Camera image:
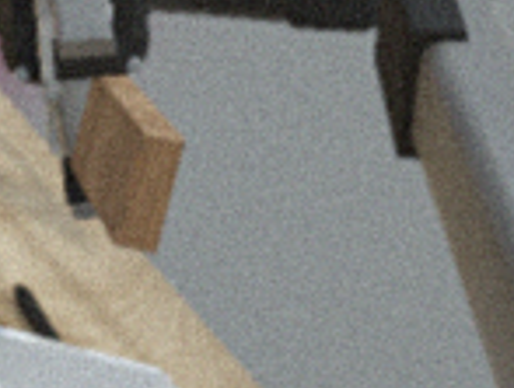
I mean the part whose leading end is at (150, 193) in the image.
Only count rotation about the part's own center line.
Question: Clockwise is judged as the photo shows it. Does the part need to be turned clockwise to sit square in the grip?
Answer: No
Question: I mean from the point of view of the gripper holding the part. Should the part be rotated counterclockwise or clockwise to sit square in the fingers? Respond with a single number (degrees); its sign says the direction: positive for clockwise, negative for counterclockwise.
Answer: 19
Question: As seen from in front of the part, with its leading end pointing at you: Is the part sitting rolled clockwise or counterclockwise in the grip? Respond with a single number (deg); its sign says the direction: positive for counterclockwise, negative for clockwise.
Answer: -19
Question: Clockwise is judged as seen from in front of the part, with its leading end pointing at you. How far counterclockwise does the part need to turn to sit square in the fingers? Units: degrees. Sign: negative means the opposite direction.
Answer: 19
